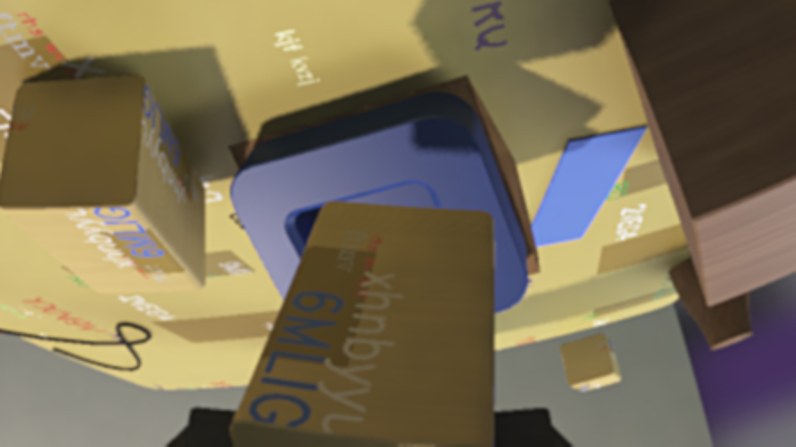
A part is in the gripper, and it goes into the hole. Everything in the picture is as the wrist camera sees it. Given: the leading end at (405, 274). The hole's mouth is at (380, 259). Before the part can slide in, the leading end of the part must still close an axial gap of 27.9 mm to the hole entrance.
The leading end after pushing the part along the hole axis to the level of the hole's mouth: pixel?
(416, 199)
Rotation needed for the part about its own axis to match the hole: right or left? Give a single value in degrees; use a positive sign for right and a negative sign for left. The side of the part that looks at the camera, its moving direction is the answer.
-21.8
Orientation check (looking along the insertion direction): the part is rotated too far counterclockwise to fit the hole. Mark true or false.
False
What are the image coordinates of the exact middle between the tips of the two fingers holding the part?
(369, 425)
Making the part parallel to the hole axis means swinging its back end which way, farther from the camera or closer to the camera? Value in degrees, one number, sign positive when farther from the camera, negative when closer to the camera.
0.5
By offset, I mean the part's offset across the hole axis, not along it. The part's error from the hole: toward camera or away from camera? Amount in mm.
Toward camera, 19 mm.
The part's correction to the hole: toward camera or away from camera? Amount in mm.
Away from camera, 19 mm.
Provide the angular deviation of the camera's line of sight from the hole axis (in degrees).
36.9 degrees
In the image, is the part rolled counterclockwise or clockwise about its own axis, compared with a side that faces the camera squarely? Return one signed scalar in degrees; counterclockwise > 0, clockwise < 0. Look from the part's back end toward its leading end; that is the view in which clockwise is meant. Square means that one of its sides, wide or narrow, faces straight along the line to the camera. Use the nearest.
6.3
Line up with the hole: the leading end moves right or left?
Left
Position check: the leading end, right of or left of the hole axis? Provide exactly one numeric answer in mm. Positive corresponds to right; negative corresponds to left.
6
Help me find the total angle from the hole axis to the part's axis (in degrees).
0.7 degrees
